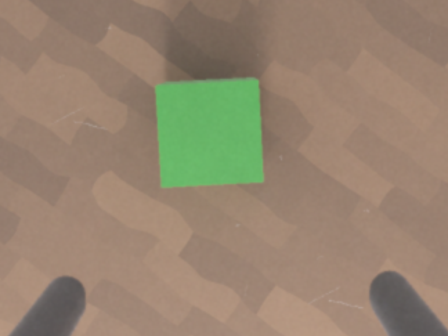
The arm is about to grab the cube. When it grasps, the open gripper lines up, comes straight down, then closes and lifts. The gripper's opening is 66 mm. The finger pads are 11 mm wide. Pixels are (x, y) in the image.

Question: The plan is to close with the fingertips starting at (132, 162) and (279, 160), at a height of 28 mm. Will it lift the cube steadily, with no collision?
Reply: Yes
